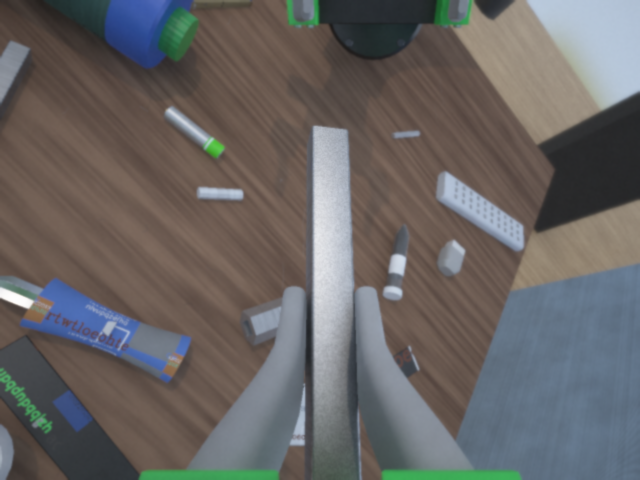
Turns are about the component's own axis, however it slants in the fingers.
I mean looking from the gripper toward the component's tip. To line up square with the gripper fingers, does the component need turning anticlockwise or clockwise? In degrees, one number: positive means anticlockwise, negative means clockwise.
11.8
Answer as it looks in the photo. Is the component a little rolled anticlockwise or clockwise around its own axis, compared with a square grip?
Clockwise
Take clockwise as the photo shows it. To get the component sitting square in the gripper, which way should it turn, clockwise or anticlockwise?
Anticlockwise
